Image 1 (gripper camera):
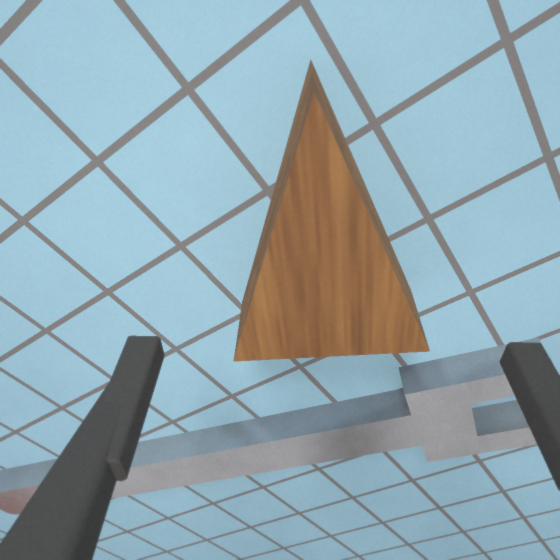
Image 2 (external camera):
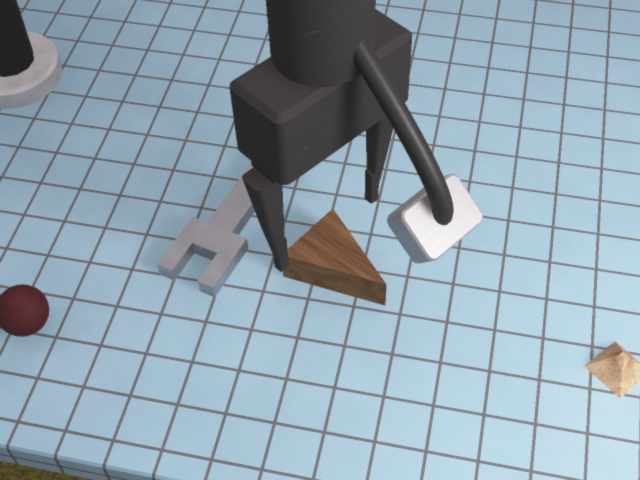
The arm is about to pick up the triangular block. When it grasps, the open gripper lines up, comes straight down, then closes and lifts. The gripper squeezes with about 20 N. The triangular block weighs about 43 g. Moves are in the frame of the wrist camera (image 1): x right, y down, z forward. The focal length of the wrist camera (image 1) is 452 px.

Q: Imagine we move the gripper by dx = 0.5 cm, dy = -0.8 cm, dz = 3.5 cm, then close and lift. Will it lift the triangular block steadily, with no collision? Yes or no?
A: Yes

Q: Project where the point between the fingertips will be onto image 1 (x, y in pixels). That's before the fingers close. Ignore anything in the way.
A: [333, 308]
